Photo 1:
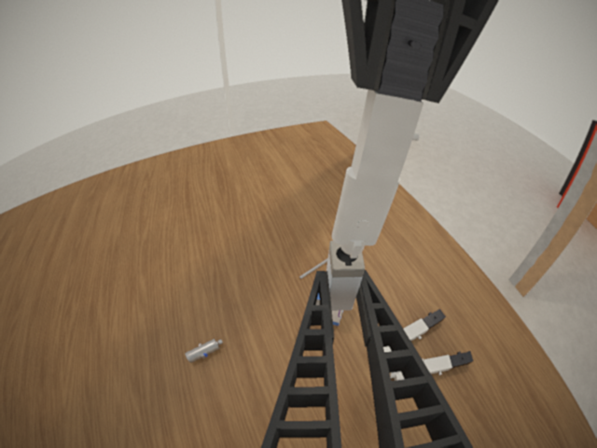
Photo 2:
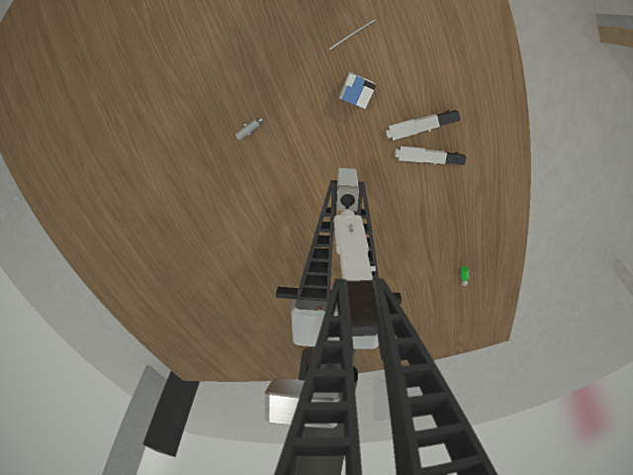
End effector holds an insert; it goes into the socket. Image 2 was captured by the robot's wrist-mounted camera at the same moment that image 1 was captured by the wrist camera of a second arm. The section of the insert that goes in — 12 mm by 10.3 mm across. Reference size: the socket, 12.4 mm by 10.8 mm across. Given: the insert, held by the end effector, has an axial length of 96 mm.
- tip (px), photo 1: [351, 246]
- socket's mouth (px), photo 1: [347, 254]
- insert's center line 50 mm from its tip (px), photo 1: [383, 142]
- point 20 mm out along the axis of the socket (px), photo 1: [352, 223]
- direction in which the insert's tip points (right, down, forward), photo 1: [-0.08, 0.70, 0.71]
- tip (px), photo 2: [347, 215]
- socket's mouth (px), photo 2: [347, 200]
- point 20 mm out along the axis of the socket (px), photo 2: [348, 214]
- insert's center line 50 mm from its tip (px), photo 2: [354, 264]
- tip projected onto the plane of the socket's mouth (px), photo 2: [346, 207]
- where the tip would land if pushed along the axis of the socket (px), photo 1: [348, 263]
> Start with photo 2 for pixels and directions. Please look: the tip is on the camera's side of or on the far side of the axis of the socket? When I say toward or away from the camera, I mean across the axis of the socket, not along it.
far side
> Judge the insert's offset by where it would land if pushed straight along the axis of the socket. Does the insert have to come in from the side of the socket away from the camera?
Yes
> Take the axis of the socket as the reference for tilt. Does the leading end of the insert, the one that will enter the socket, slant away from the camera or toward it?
toward
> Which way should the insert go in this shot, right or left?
It should go right.
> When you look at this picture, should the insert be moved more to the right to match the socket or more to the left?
right
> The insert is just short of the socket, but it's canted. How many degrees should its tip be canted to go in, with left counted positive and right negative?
-4.2°
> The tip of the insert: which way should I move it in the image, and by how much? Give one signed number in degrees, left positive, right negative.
-4.2°
